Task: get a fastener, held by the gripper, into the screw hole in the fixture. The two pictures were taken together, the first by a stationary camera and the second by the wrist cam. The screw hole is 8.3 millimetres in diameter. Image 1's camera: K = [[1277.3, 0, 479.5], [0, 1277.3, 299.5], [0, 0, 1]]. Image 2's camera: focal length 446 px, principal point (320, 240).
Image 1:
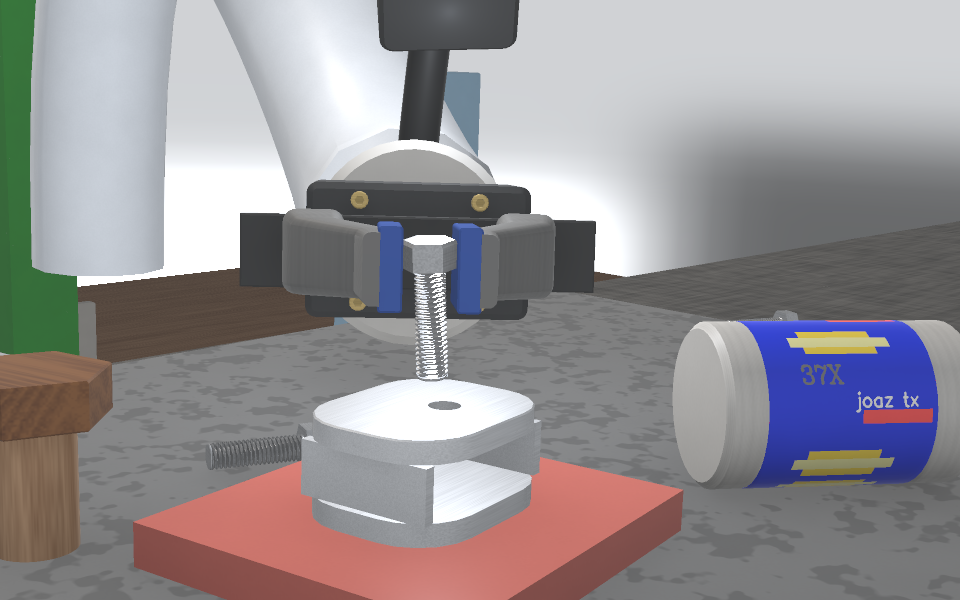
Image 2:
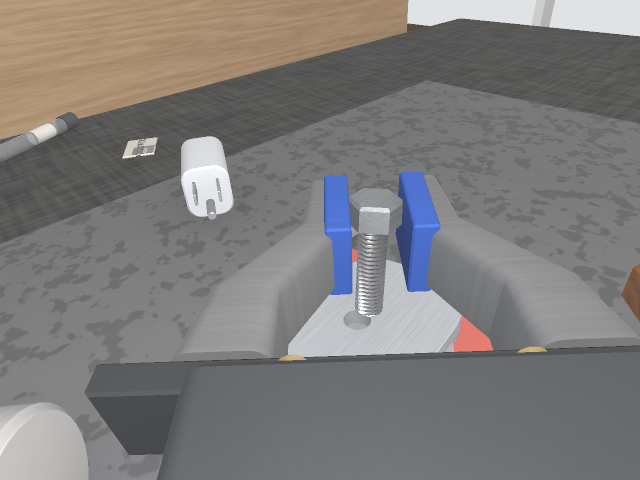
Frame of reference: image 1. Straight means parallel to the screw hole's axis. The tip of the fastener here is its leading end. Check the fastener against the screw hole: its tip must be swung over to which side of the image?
Left
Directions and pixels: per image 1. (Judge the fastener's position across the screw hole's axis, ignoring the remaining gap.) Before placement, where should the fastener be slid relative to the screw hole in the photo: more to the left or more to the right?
It should be slid more to the right.
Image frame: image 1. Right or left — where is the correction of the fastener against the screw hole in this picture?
Right
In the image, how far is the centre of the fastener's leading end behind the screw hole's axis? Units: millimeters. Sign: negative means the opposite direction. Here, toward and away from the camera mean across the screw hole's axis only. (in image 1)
2.2
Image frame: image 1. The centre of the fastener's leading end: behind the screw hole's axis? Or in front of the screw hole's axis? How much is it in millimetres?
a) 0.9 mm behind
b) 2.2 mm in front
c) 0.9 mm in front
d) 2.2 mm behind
d
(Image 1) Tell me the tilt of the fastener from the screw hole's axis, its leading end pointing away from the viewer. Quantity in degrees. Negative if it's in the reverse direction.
5
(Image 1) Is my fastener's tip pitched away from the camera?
Yes.
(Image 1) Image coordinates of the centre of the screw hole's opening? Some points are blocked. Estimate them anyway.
(444, 405)
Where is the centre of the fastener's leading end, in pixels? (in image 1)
(432, 376)
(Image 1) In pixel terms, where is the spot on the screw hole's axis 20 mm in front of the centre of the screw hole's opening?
(446, 326)
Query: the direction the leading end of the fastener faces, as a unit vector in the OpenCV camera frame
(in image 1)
[0.01, 0.96, 0.27]
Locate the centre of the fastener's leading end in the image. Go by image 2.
(368, 308)
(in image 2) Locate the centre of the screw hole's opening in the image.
(357, 319)
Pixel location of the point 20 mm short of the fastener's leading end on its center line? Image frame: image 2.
(372, 249)
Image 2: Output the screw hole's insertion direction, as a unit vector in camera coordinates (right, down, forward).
[0.06, 0.82, 0.57]
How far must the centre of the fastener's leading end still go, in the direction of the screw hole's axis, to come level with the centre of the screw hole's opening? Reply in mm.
6.7 mm
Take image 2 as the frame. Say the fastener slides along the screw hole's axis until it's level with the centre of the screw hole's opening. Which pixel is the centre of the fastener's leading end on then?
(368, 325)
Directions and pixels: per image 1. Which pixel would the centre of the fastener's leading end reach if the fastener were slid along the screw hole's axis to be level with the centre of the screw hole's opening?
(431, 402)
